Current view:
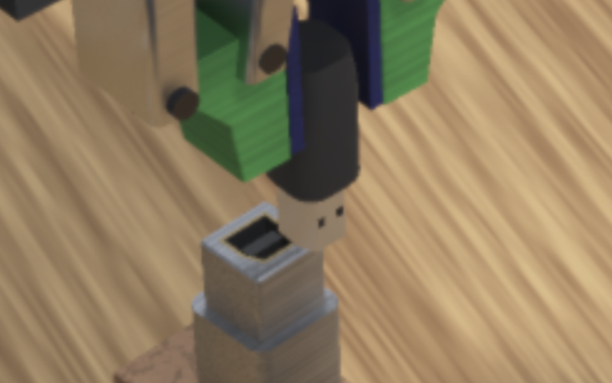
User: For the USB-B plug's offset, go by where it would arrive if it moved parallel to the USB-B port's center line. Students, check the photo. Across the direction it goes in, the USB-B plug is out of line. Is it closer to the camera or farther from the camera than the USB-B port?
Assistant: Closer
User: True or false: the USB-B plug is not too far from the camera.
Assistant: True
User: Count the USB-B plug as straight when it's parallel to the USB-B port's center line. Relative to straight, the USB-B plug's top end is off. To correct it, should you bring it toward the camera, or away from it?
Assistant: away
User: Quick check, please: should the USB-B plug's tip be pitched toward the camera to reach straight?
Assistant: Yes
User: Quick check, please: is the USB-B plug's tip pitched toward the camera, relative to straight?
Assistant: No
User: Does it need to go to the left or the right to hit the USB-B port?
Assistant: left
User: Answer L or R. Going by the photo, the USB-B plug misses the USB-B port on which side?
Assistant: R
